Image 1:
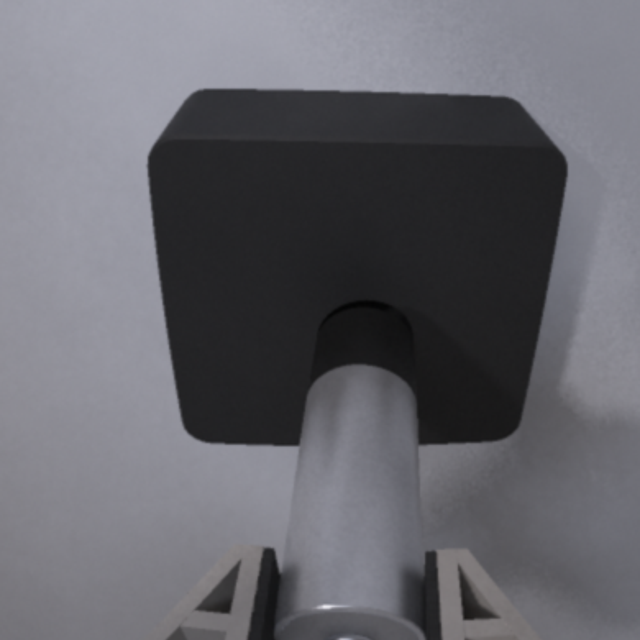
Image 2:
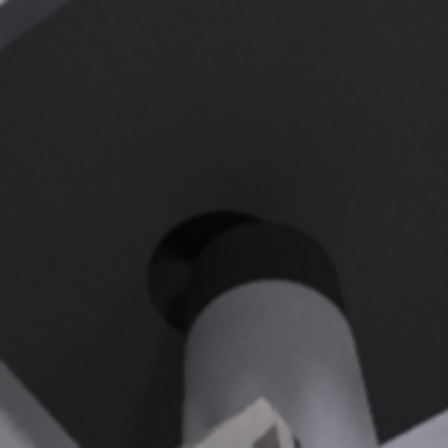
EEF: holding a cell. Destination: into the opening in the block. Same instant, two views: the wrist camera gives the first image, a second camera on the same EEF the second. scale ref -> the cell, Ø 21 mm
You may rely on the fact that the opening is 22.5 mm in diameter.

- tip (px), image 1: [364, 347]
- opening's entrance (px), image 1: [365, 339]
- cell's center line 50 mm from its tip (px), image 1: [354, 535]
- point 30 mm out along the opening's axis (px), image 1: [372, 429]
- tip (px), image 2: [263, 290]
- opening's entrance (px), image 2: [222, 278]
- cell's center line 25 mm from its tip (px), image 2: [272, 381]
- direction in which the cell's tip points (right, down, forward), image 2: [-0.01, -0.50, 0.87]
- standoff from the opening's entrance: 11.2 mm
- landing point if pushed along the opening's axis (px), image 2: [256, 253]
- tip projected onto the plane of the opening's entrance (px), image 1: [362, 317]
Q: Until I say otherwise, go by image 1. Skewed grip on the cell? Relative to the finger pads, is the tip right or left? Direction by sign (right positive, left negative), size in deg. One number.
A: 0
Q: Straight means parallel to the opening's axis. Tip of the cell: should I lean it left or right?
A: Left.
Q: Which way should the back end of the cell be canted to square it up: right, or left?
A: It should be canted right.
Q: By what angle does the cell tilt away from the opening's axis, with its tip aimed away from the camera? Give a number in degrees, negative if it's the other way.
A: 0
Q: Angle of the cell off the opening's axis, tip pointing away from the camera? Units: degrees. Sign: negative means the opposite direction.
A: 0
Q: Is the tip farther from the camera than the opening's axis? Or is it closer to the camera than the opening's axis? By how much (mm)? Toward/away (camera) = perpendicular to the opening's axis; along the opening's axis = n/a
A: closer, 6.5 mm
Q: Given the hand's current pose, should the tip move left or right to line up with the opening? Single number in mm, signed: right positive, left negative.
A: 0.2
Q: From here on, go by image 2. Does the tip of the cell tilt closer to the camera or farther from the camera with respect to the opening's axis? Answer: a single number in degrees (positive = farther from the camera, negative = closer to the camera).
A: 4
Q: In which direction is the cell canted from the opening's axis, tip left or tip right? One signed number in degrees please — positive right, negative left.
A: 2
